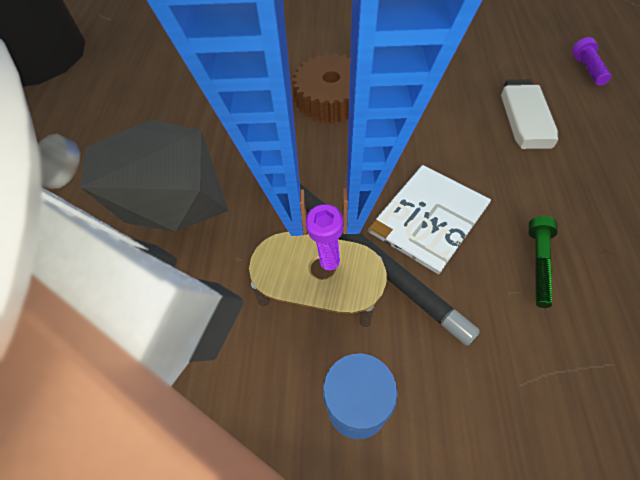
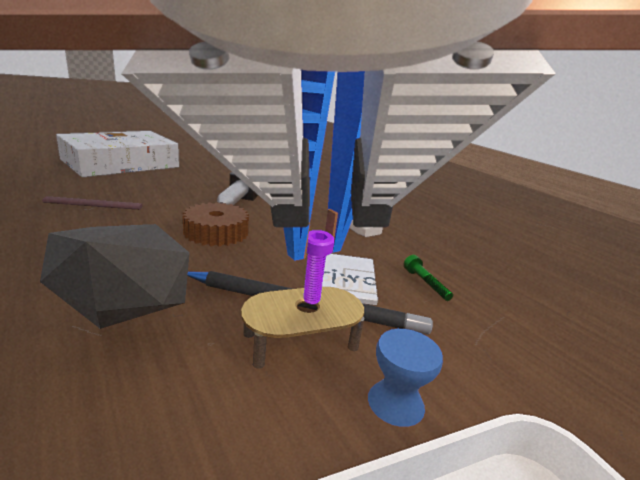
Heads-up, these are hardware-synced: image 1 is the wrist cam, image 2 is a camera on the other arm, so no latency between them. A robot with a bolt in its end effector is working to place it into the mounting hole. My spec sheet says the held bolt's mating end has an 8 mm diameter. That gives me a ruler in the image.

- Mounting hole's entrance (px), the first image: [322, 267]
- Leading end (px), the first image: [330, 261]
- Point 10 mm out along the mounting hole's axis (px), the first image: [321, 254]
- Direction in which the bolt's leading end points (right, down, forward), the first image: [0.08, 0.49, 0.87]
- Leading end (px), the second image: [311, 298]
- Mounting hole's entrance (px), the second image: [307, 305]
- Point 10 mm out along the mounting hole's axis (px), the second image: [309, 286]
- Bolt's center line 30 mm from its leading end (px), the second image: [318, 240]
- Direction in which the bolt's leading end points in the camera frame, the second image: [-0.11, 0.87, 0.48]
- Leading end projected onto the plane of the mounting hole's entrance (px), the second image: [311, 301]
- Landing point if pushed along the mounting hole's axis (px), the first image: [330, 263]
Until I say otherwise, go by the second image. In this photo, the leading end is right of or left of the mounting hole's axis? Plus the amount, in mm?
Right, 2 mm
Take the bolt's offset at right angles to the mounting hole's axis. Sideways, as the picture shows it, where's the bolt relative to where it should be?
Too far right
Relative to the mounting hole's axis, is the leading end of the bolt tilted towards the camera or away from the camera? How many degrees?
Away, 4°
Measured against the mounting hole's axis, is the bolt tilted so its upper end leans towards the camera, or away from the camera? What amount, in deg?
Towards, 4°
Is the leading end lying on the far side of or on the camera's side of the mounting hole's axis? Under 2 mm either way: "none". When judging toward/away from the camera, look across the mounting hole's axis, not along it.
Far side
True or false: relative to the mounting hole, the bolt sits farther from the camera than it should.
True
